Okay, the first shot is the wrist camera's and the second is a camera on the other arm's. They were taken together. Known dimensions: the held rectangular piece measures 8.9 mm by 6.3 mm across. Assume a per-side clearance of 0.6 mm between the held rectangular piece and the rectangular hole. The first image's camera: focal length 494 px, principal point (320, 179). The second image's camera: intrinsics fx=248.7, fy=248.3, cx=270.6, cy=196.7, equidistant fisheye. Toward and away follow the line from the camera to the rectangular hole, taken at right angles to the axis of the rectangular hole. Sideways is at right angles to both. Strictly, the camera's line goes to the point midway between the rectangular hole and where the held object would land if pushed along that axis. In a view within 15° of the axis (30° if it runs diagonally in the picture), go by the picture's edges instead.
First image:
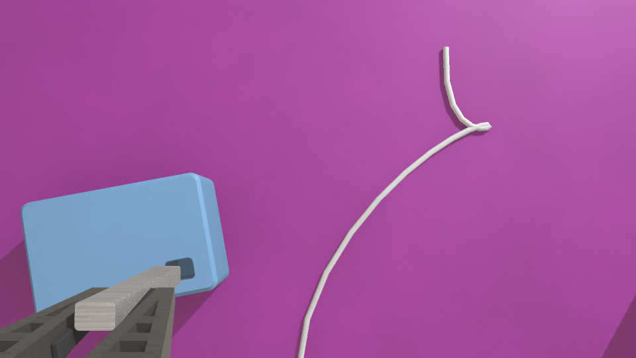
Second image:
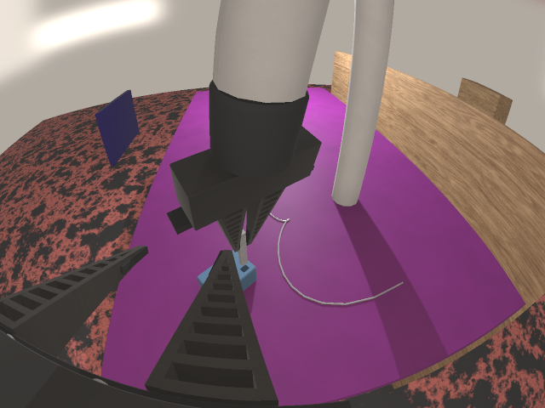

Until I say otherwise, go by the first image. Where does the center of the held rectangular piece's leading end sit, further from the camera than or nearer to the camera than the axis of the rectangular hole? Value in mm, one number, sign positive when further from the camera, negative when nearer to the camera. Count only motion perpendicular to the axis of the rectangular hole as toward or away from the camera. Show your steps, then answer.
The first image: leading end at (167, 275), rectangular hole at (179, 270)
The second image: leading end at (243, 262), rectangular hole at (244, 268)
Let g be the gap along the axis, d the offset away from the first image's camera, and s the offset downward in the first image
s ≈ -0.2 mm
In the first image it looks 4.2 mm out along the axis: 0.26 g + 0.97 d = 4.2
In the second image it looks 7.5 mm out along the axis: 0.58 g - 0.64 d - 0.5 s = 7.5
Solving: g = 13.5 mm, d = 0.7 mm
Answer: 0.7

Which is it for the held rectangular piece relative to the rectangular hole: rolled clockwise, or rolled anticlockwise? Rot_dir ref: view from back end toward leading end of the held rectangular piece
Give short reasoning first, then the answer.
Across its leading end, its midline runs from (167, 284) to (167, 265)
Matched to the rectangular hole, that would run from (168, 284) to (165, 265)
So it's rolled about 11° clockwise
Answer: Clockwise

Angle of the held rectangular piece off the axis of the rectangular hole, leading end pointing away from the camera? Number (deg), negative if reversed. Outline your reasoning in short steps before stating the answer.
Leading end at (167, 275)
50 mm back along its center line: (106, 309)
If it were straight, that would be at (108, 301)
The difference has a component of 4.8 px further from the camera
At about 4.38 px/mm, that's 4.8 / 4.38 = 1.1 mm
Its back end leans asin(1.1 / 50) = 1° that way, so its leading end points nearer to the camera
Answer: -1
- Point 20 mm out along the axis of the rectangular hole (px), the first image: (163, 277)
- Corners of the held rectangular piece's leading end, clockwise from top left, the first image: (153, 265), (180, 265), (180, 284), (153, 284)
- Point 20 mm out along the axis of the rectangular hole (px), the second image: (243, 259)
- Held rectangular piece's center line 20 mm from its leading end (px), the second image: (242, 253)
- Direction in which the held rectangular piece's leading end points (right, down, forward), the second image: [-0.03, 0.76, 0.65]
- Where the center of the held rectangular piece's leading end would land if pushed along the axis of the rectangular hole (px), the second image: (244, 268)
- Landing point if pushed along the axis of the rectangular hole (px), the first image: (177, 270)

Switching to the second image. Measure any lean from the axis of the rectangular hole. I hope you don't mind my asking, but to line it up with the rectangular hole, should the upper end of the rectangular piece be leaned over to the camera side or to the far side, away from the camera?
Far side
